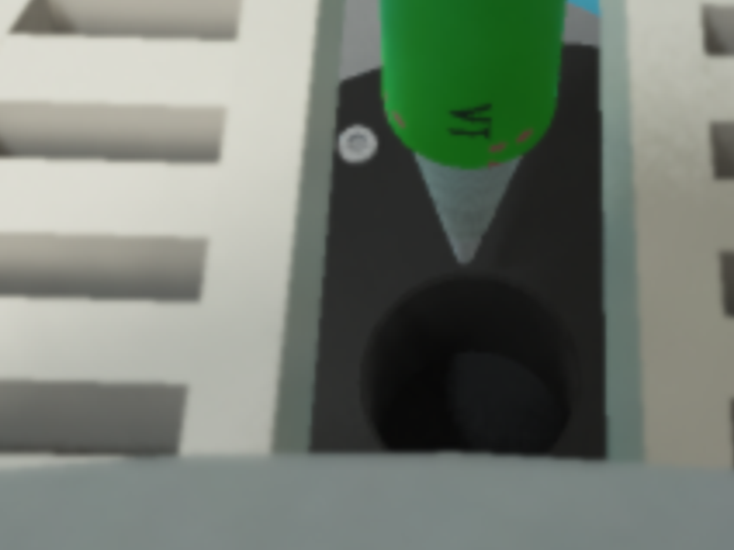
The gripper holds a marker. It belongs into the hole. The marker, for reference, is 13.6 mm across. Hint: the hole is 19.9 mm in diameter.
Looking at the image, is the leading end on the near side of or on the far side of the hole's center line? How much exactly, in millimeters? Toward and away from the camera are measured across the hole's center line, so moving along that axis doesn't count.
Far side, 8 mm
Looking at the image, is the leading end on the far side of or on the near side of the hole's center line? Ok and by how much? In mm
Far side, 8 mm
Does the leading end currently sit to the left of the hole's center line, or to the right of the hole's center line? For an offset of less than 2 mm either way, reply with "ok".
ok
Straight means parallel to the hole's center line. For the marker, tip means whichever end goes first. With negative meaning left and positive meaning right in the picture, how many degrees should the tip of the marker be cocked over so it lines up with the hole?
2°
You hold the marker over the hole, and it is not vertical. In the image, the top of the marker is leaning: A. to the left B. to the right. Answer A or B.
B
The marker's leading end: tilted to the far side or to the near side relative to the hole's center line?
Near side
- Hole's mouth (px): (470, 378)
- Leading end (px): (464, 257)
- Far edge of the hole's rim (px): (465, 276)
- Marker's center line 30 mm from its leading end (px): (470, 81)
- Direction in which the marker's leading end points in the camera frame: [-0.04, 0.61, 0.80]
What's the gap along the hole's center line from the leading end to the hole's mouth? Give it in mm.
Hard to tell from nearly end-on: roughly 0 to 13 mm. A look from the side would settle it.
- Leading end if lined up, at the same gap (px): (469, 348)
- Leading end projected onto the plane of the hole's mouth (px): (466, 291)
